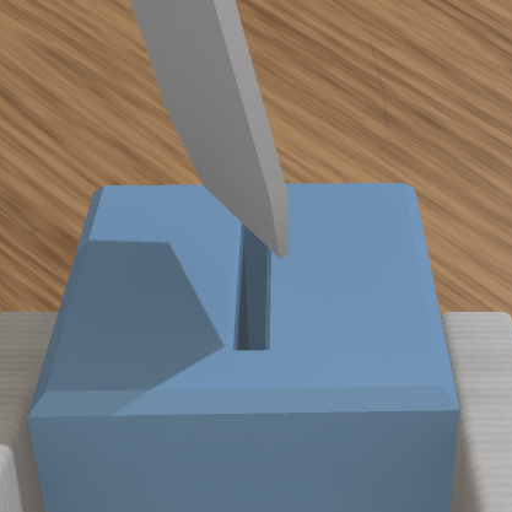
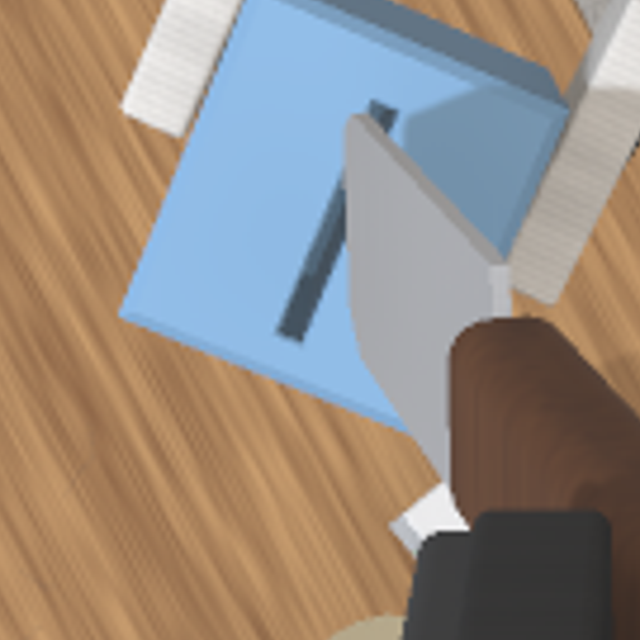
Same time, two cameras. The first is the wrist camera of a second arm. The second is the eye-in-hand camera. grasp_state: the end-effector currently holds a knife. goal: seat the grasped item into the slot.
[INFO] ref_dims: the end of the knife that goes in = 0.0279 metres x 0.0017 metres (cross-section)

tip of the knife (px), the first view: x=242, y=217
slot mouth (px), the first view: x=252, y=266
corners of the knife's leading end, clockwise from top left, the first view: x=202, y=185, x=209, y=182, x=287, y=254, x=279, y=258
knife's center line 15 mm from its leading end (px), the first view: x=199, y=78
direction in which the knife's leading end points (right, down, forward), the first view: [0.22, 0.80, 0.56]
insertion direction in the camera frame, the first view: [0.00, 0.82, 0.58]
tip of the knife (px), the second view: x=349, y=219
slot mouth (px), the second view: x=338, y=223
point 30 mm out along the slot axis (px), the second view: x=332, y=269
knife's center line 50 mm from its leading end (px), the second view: x=448, y=346
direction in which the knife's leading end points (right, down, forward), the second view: [-0.32, -0.34, 0.89]
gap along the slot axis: 7.0 mm
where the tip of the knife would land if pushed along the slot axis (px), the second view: x=350, y=210
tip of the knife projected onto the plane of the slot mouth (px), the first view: x=244, y=276

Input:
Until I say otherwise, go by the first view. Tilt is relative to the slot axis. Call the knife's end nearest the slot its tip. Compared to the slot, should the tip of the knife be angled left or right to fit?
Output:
Left.

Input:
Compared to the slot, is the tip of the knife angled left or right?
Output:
Right.

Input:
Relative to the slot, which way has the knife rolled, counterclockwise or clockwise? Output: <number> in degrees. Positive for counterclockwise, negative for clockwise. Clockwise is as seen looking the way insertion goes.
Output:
25

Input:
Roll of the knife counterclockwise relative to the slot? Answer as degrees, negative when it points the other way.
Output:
25

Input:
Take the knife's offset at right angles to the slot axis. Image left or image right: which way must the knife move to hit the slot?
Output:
Image right

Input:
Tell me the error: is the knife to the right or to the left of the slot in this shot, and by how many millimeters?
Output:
To the left, 0.8 millimeters

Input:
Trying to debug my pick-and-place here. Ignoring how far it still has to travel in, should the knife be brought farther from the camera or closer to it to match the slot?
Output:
Farther

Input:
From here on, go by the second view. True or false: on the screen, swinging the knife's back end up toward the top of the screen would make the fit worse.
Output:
False

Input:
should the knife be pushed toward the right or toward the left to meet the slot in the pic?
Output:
toward the left

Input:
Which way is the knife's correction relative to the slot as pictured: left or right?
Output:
Left
